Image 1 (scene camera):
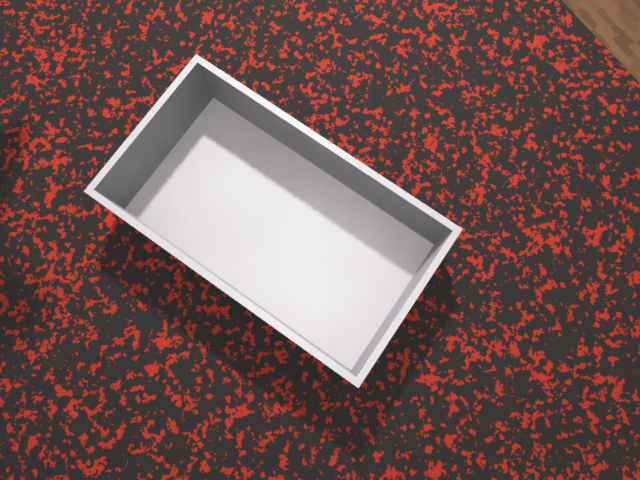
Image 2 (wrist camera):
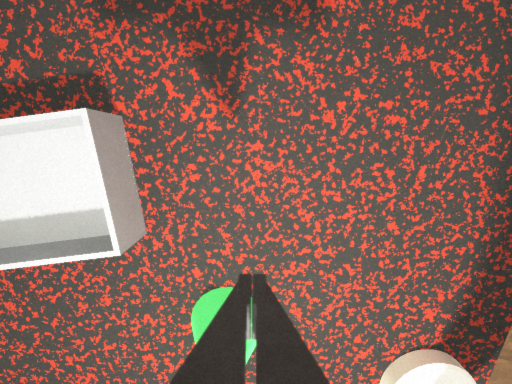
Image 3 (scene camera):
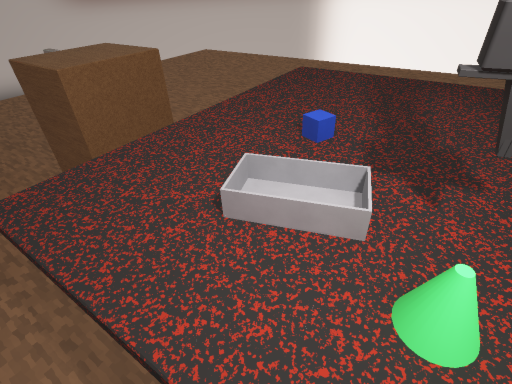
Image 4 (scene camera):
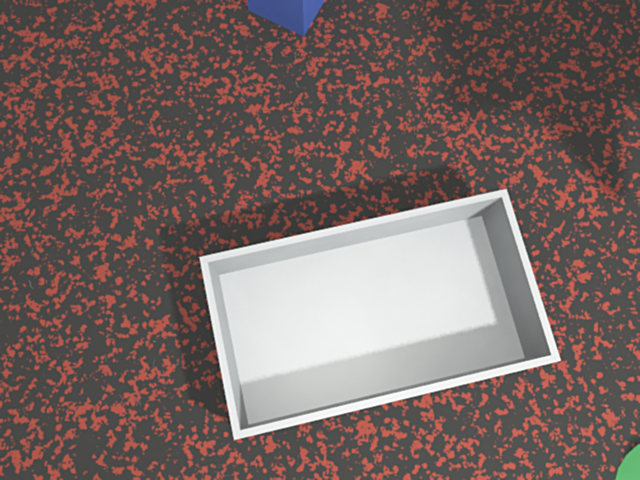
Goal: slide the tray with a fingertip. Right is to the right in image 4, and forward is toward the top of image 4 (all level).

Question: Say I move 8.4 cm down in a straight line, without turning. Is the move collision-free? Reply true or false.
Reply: true
